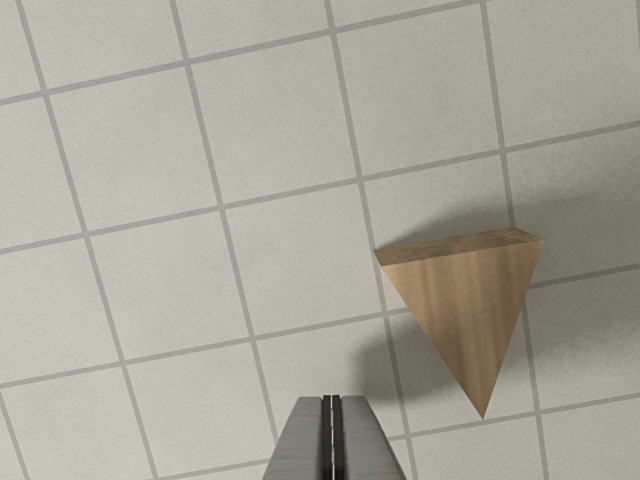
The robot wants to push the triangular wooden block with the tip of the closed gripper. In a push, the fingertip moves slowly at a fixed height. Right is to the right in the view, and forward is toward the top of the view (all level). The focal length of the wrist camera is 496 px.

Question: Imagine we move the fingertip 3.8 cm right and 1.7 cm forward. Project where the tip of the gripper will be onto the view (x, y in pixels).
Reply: [509, 351]

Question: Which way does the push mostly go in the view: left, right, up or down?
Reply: right

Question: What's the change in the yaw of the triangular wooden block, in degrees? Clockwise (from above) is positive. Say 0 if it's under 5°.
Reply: -55
